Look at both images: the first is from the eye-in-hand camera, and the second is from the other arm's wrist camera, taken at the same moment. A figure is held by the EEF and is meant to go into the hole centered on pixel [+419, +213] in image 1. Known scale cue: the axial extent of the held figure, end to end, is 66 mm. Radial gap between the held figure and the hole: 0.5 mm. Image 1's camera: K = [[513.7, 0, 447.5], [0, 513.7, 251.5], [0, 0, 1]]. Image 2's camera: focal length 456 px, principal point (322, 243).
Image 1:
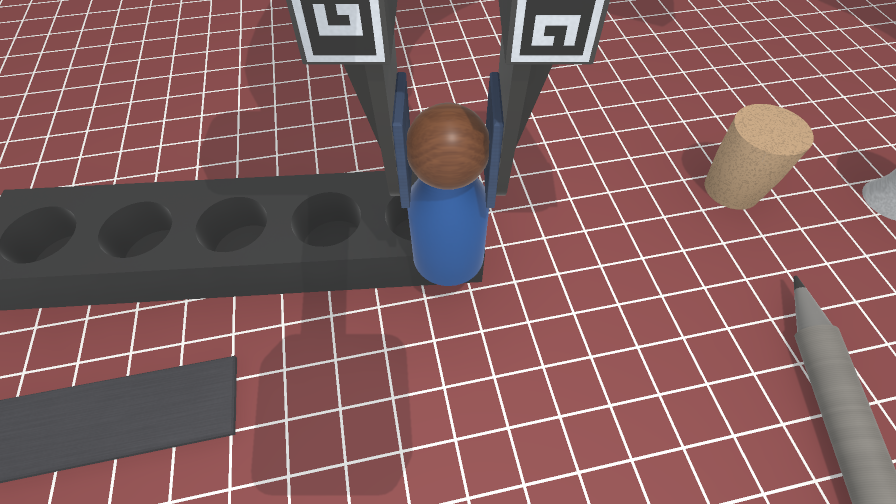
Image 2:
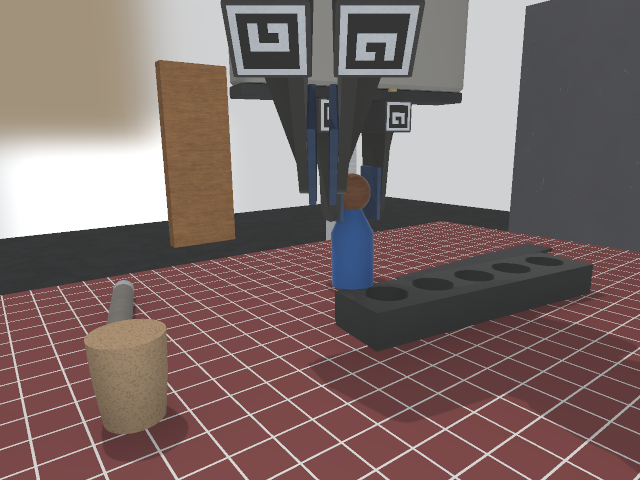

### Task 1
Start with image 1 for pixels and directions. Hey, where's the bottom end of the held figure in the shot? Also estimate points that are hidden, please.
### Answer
(448, 255)
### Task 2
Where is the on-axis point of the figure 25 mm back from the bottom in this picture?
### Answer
(448, 214)
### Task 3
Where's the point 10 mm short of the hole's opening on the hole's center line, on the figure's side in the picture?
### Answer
(418, 196)
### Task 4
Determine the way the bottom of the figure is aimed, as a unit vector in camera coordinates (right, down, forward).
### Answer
[0.00, 0.52, 0.85]
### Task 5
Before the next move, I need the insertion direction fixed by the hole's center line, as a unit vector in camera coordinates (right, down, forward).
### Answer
[0.00, 0.56, 0.83]
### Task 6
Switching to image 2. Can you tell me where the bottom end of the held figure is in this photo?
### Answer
(352, 284)
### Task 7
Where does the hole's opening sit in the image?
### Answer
(386, 293)
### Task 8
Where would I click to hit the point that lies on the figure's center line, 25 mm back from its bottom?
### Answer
(352, 243)
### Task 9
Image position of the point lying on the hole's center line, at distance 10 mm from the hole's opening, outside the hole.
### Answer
(386, 276)
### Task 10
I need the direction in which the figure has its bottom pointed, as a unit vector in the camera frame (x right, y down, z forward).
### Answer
[0.03, 0.99, 0.17]
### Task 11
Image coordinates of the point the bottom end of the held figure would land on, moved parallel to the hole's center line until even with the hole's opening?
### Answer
(352, 286)
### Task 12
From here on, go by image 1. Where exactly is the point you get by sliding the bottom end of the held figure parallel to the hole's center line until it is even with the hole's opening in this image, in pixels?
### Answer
(448, 257)
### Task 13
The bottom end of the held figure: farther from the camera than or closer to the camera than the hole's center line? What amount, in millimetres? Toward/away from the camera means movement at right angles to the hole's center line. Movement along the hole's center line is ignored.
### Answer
20.5 mm closer
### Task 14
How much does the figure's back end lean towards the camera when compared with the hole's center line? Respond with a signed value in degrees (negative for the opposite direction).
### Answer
2.9
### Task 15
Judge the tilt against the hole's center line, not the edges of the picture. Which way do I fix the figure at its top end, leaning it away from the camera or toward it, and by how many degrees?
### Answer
Away from the camera, 2.9°
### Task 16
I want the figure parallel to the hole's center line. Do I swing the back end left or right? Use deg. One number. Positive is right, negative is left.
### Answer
0.4
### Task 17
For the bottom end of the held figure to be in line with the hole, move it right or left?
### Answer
left
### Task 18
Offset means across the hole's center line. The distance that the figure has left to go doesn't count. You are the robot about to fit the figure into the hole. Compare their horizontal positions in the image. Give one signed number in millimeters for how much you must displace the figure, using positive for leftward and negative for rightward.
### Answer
+10.1 mm
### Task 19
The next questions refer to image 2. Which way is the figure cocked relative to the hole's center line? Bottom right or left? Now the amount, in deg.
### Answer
1.2° right
